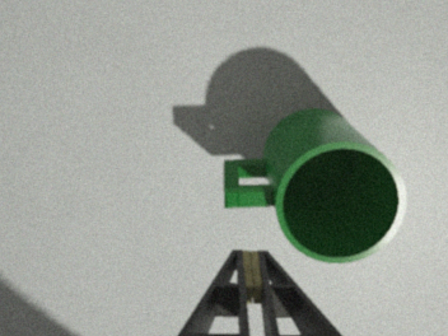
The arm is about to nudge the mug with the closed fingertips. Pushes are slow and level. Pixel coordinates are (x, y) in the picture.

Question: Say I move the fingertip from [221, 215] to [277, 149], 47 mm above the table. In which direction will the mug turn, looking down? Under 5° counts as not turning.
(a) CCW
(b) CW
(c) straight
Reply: b
